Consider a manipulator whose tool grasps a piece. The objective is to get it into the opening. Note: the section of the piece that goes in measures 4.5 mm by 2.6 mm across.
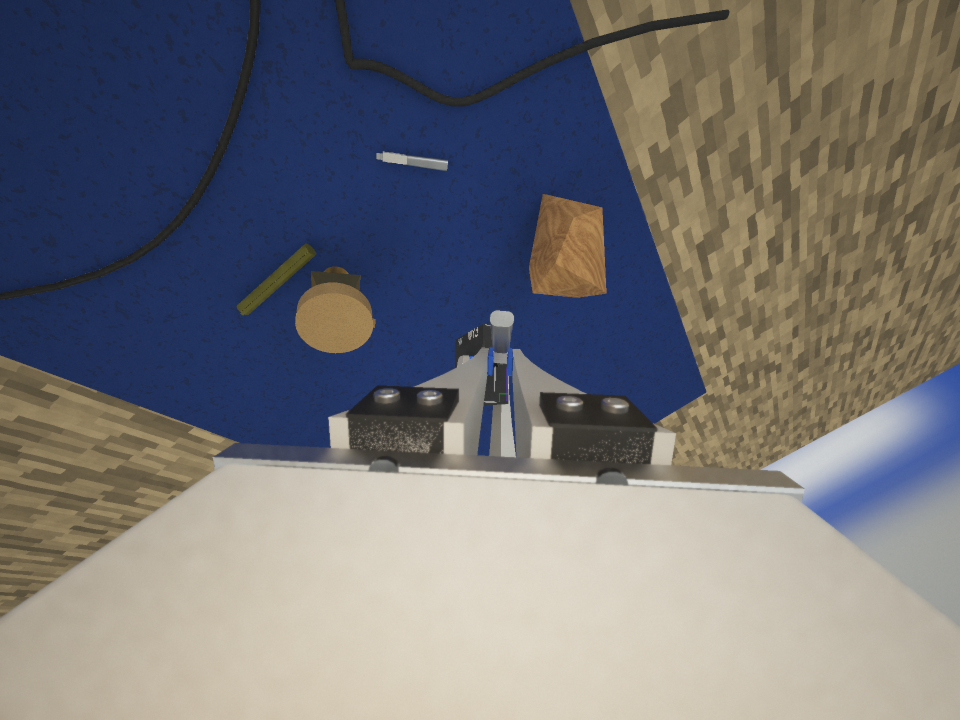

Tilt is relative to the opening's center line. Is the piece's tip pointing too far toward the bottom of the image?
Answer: Yes
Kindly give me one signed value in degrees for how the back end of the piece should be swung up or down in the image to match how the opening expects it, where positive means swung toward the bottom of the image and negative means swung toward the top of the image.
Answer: +15°
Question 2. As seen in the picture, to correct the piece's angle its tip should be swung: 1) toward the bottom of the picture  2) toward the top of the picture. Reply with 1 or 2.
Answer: 2
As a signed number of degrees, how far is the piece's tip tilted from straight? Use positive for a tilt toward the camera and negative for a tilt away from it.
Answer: -21°
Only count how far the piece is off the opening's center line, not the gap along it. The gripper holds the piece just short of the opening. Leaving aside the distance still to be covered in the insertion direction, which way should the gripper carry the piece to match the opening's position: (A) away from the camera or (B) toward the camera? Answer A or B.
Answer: B
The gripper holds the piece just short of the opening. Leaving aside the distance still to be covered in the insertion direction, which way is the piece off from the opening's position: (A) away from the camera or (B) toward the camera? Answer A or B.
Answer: A
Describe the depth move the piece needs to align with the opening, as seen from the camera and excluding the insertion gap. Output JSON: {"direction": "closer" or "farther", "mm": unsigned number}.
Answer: {"direction": "closer", "mm": 1.0}
